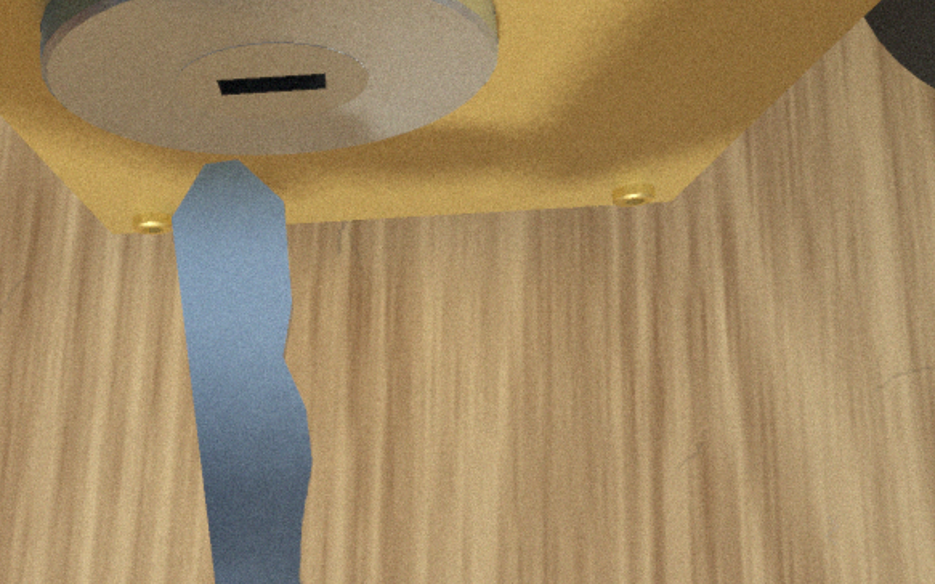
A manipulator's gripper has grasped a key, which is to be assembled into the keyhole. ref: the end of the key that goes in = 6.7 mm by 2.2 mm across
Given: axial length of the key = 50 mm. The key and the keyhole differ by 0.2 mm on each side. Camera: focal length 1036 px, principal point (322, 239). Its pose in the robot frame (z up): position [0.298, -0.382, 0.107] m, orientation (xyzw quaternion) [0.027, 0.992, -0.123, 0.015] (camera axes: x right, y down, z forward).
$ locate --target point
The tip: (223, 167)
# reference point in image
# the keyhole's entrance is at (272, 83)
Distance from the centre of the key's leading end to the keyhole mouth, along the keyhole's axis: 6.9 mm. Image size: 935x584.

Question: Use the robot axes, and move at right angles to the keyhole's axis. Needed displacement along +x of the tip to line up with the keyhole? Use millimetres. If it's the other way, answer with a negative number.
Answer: -3
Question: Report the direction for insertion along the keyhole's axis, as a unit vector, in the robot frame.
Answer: [0.00, -1.00, 0.00]
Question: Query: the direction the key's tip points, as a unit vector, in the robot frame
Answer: [0.10, -1.00, 0.00]
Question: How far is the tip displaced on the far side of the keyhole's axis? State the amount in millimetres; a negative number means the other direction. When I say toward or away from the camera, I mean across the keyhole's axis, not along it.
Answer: -4
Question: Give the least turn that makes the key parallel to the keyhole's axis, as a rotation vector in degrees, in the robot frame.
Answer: [0, 0, -6]
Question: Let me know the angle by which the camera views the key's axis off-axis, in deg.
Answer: 71
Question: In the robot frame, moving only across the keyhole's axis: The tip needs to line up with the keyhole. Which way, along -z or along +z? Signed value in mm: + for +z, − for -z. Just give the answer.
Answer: -4
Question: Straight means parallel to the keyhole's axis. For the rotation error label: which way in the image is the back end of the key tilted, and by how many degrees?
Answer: Right, 6°
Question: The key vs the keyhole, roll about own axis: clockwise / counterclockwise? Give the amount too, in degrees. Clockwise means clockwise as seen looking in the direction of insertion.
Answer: 1° clockwise
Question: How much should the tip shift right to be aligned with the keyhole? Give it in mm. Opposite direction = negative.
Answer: 3
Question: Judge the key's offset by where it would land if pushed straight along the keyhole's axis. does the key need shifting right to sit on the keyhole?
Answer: yes
